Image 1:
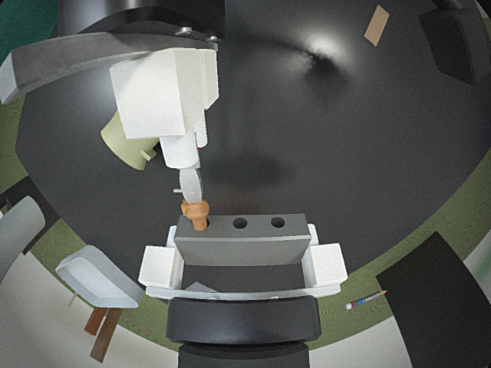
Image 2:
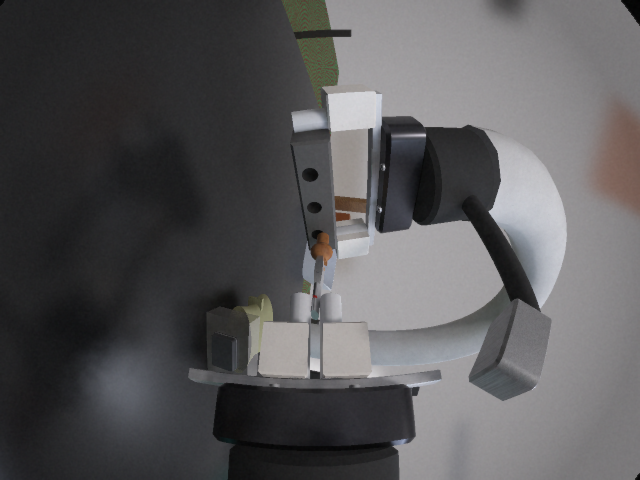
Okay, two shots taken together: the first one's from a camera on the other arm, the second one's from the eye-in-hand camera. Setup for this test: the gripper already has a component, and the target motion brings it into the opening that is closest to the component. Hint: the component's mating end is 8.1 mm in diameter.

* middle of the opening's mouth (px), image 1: (202, 223)
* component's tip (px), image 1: (200, 226)
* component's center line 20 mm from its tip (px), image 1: (194, 200)
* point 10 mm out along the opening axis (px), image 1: (199, 212)
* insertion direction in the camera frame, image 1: [0.02, 0.76, 0.65]
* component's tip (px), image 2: (323, 236)
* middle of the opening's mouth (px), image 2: (317, 234)
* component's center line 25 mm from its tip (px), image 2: (320, 266)
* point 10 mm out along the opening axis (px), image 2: (317, 245)
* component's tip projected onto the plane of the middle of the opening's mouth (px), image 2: (323, 235)
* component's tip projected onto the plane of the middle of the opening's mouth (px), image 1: (201, 227)

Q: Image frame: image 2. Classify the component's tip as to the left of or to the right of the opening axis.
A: right

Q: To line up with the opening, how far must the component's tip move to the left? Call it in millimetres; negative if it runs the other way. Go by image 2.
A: 3.6

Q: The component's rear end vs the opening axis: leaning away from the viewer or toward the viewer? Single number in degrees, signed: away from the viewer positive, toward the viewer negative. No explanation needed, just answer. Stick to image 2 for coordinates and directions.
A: 1

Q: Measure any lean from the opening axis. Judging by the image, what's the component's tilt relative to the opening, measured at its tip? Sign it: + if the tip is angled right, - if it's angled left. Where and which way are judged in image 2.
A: 5°

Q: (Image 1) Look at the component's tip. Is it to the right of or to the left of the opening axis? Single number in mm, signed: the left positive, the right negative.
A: 1.7

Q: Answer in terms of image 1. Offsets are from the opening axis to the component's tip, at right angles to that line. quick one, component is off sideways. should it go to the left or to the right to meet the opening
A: to the right
